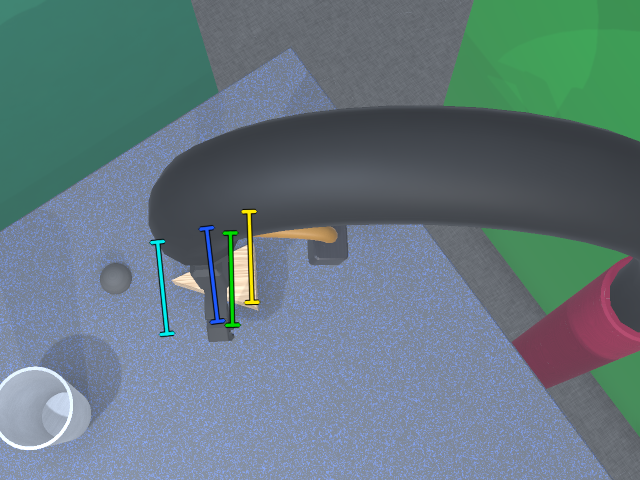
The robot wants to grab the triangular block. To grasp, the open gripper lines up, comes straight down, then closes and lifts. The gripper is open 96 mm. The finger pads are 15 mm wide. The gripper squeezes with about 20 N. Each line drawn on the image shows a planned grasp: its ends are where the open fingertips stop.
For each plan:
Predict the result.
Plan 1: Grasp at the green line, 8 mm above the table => It's held firmly, and lifts cleanly.
